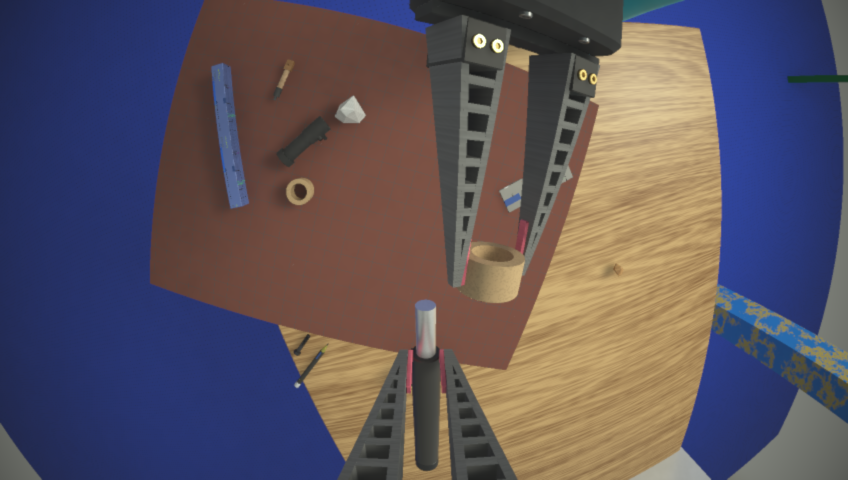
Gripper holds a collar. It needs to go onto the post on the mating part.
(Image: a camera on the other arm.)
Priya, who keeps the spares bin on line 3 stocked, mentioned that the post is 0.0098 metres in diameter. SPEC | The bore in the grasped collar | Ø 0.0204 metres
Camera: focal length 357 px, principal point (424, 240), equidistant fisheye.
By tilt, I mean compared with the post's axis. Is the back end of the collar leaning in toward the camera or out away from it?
away
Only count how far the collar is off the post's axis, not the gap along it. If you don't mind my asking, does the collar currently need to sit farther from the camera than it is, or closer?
closer
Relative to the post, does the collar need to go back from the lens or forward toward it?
Forward toward the lens, 13 mm.
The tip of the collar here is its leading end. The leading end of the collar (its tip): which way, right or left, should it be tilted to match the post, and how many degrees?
Right, 6°
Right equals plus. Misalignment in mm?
29 mm
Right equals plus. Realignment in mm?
-29 mm
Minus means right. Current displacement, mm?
-29 mm
